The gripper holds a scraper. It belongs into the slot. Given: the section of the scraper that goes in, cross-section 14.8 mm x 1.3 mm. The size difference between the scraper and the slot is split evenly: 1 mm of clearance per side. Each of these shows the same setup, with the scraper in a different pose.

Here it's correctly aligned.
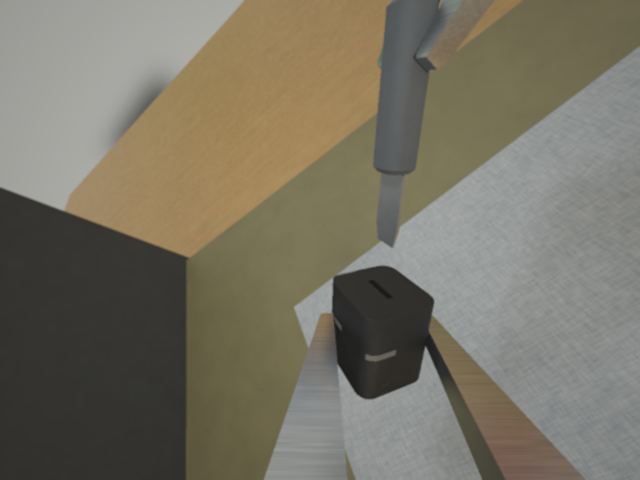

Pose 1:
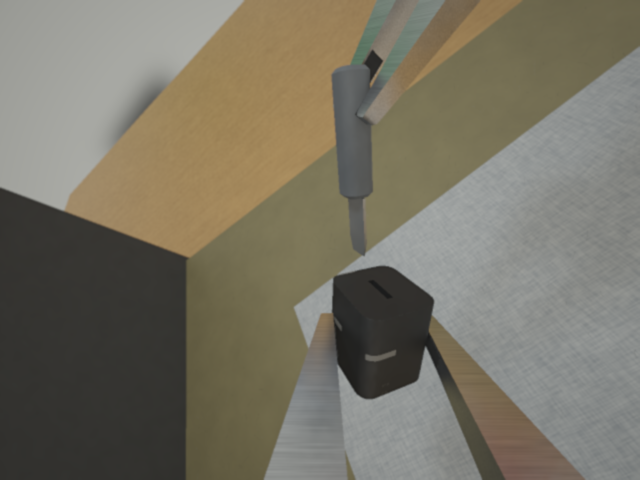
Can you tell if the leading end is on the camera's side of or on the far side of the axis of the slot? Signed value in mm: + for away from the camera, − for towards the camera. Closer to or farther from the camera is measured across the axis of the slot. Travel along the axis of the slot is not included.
21.6
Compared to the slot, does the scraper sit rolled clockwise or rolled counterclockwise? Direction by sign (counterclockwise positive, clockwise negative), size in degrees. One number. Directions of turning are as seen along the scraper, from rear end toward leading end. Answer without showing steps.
1
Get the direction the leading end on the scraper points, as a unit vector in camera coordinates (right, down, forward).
[0.09, 0.92, 0.38]

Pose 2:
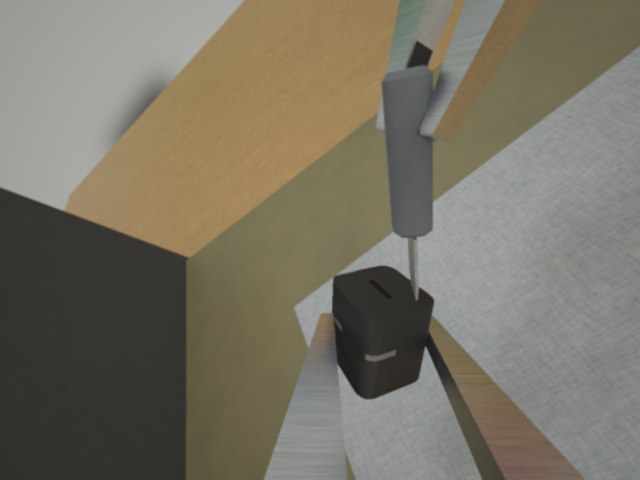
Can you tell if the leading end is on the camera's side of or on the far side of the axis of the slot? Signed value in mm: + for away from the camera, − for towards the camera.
-4.2
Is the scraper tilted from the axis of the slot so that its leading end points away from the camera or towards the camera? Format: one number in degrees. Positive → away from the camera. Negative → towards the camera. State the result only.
8
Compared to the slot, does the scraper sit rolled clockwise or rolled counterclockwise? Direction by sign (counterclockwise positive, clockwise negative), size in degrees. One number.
-29
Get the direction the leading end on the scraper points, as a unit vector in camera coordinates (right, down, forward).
[0.18, 0.86, 0.47]

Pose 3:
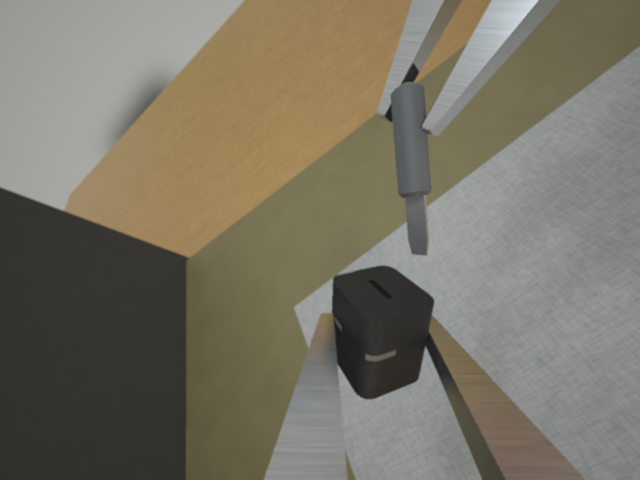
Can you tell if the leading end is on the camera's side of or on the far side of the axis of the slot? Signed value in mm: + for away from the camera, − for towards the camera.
29.0
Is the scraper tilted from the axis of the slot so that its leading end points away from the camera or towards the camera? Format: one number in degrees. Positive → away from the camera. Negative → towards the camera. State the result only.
-17
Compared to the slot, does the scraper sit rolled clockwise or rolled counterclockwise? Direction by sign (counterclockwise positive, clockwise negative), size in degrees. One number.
1
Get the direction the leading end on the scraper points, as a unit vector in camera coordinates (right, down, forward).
[0.10, 0.99, 0.07]

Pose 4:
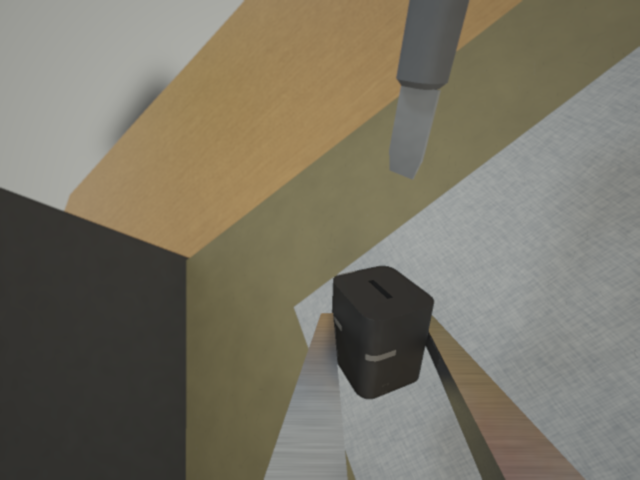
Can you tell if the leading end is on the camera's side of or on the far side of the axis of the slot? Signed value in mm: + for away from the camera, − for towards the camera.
-1.2
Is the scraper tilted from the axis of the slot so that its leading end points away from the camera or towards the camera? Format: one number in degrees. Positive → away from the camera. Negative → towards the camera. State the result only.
11
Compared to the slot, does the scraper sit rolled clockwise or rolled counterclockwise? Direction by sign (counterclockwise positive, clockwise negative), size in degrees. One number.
17
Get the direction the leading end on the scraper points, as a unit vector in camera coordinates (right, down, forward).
[-0.05, 0.82, 0.58]

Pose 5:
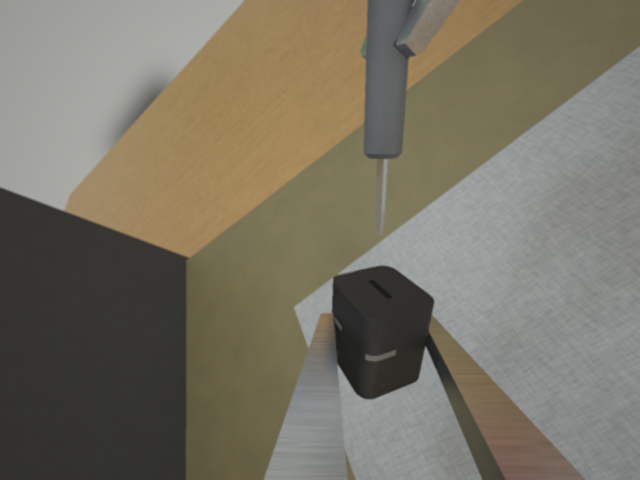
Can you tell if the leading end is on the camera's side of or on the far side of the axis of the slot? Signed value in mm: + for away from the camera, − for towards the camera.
1.5
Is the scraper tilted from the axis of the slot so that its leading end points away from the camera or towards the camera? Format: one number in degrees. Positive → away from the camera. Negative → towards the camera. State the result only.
-4
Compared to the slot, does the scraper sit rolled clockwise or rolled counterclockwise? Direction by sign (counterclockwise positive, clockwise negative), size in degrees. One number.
-23
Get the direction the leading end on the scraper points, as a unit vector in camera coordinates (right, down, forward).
[0.02, 0.94, 0.33]

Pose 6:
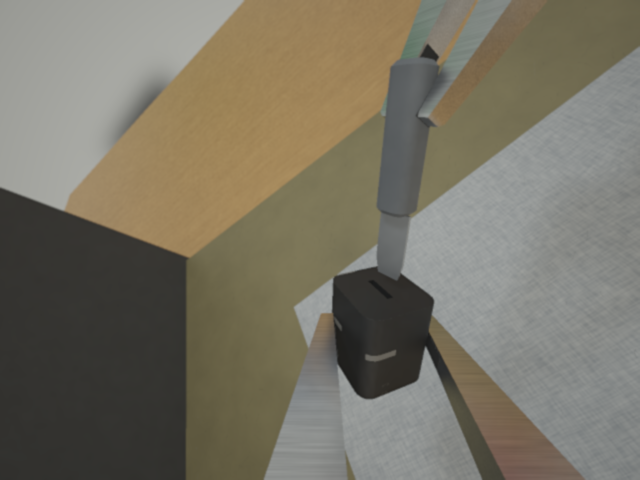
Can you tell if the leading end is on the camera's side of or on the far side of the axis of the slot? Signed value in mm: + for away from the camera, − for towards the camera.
2.0
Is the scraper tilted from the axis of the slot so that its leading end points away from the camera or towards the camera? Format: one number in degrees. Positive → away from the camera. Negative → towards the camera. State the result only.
0
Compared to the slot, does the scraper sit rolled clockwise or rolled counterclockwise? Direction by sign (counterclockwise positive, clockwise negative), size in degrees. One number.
17
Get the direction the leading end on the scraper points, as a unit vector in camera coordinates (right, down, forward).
[-0.02, 0.92, 0.40]

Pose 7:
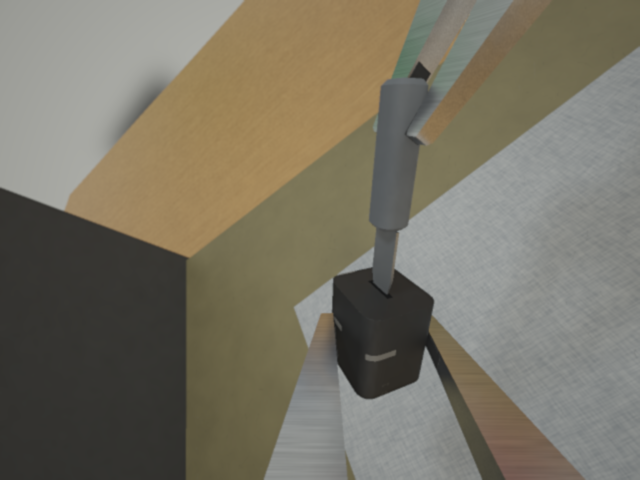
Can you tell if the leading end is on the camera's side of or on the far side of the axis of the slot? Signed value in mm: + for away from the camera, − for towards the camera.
-0.1
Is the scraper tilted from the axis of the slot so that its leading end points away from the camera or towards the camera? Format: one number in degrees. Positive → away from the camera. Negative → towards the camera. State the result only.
0
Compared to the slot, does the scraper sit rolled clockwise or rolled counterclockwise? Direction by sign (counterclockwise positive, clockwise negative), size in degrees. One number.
0
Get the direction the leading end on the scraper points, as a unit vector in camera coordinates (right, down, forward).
[-0.02, 0.92, 0.40]
